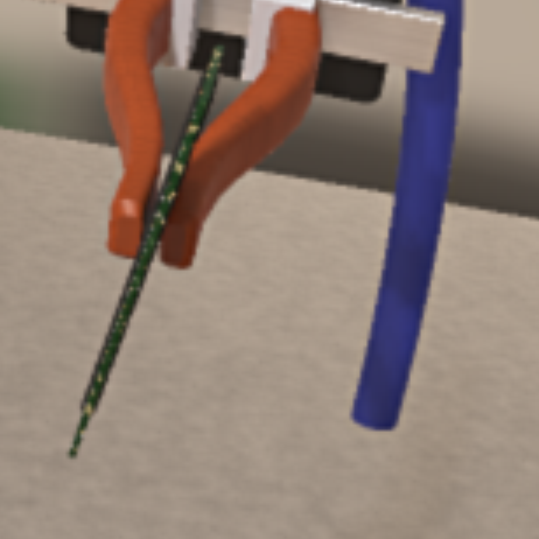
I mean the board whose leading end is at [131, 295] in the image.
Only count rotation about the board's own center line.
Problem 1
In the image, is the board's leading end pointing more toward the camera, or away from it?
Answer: Toward

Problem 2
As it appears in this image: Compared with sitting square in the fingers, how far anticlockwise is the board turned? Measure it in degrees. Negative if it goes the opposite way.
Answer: -11

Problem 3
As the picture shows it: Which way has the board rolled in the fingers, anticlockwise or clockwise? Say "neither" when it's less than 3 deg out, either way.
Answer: Clockwise
